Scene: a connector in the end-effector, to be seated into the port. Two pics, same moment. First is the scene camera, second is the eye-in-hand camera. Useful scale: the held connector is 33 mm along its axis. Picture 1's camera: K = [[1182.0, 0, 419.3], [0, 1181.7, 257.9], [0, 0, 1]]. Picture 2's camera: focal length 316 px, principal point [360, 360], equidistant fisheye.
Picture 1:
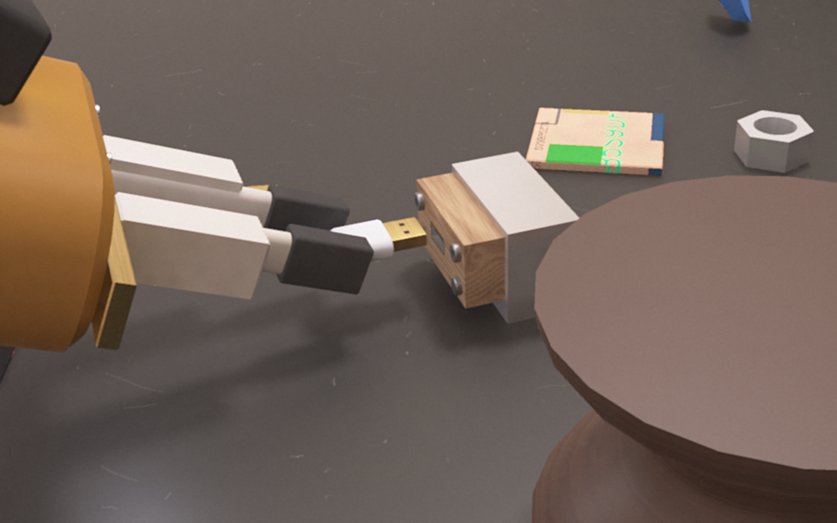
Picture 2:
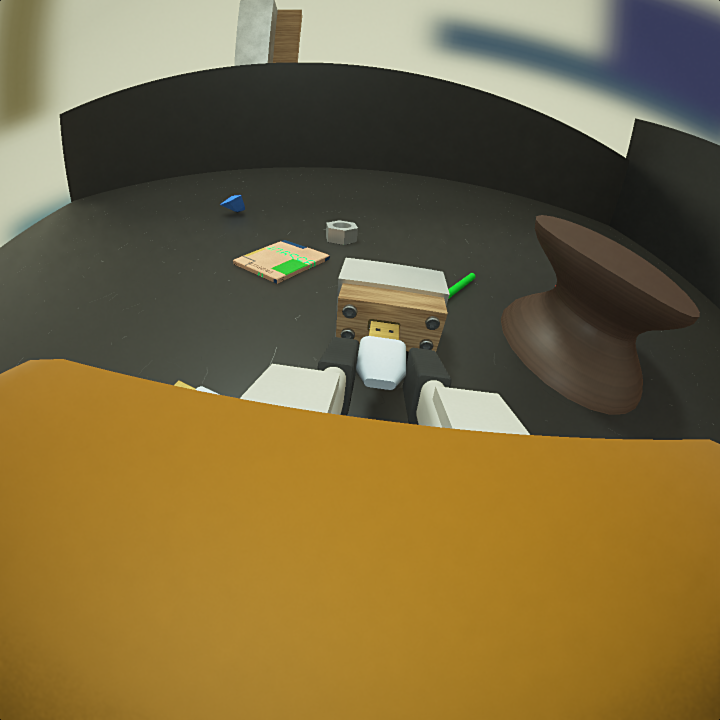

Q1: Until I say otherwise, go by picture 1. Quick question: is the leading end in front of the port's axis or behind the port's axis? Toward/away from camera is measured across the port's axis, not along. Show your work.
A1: Picture 1: leading end at [421, 231], port at [437, 238]
Picture 2: leading end at [384, 326], port at [383, 326]
Let g be the gap along the axis, d the offset away from picture 1's camera, and s the offset downward in picture 1
s ≈ -3.4 mm
In picture 1 it looks 4.8 mm out along the axis: 0.96 g + 0.27 d = 4.8
In picture 2 it looks 0.3 mm across the axis (right is positive): -0.89 d + 0.46 s = 0.3
Solving: g = 5.6 mm, d = -2.1 mm
So: in front
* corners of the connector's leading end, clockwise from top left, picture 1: [415, 216], [426, 233], [427, 245], [415, 228]
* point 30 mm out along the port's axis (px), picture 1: [350, 255]
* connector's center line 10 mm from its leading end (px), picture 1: [392, 236]
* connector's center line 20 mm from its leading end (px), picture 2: [382, 358]
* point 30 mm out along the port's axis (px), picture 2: [380, 374]
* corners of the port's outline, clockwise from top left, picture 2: [370, 320], [398, 324], [396, 333], [369, 329]
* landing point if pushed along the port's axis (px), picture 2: [384, 319]
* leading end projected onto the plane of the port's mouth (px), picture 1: [437, 227]

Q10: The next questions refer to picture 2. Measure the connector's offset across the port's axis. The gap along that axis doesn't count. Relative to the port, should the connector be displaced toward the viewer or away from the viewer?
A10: Away from the viewer

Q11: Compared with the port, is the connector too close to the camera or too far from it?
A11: Too close

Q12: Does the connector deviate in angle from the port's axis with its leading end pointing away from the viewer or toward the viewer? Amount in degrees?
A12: 0 degrees
